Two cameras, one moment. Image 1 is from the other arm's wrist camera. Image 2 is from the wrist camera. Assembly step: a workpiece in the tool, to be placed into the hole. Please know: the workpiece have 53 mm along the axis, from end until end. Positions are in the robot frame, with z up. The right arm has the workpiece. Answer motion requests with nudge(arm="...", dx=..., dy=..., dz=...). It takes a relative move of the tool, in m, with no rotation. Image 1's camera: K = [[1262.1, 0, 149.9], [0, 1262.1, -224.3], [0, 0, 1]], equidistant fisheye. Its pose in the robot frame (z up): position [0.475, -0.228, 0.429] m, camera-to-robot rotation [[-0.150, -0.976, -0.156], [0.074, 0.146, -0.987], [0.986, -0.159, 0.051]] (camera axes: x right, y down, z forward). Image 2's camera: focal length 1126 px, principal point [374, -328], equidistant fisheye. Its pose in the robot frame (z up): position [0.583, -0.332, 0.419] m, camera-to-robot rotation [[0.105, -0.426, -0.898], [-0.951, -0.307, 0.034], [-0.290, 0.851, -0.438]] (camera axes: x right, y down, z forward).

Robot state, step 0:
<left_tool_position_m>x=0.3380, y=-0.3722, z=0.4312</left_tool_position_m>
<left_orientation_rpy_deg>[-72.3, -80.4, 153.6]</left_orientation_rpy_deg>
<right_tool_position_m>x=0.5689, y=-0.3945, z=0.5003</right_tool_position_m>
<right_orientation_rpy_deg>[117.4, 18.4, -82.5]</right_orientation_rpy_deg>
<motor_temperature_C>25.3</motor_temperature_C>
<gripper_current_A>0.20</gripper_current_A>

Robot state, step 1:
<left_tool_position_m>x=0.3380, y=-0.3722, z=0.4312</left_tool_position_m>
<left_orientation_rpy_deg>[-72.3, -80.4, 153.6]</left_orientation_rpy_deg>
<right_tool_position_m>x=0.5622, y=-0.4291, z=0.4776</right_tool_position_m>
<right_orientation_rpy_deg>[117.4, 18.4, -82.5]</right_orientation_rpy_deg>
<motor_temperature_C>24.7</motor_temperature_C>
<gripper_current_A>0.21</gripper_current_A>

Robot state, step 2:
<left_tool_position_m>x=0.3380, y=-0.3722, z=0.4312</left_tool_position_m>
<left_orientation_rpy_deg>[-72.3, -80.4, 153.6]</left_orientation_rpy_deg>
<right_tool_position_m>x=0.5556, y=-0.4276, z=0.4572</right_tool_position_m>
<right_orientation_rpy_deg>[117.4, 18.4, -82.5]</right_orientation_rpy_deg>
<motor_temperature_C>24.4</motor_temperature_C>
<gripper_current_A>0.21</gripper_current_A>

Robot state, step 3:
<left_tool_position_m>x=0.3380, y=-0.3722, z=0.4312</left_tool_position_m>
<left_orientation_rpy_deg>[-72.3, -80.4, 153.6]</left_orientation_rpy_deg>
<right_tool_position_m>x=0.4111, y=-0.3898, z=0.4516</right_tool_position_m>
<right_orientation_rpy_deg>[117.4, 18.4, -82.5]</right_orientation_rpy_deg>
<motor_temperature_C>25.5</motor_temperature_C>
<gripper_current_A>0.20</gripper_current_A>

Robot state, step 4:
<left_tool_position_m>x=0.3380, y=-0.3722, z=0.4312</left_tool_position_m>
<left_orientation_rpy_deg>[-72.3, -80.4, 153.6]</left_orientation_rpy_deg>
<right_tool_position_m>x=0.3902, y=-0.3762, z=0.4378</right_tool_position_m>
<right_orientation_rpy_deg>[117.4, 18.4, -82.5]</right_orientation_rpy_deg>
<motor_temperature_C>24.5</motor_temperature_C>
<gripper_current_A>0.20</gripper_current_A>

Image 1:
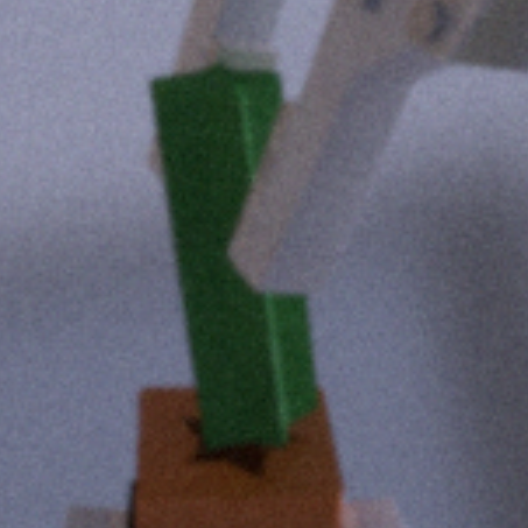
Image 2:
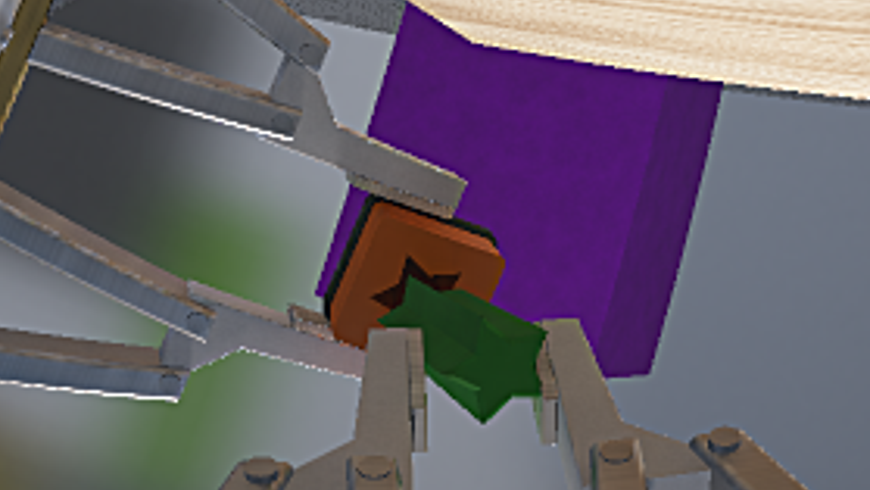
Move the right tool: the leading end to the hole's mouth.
nudge(arm="right", dx=-0.0009, dy=0.0016, dz=-0.0031)
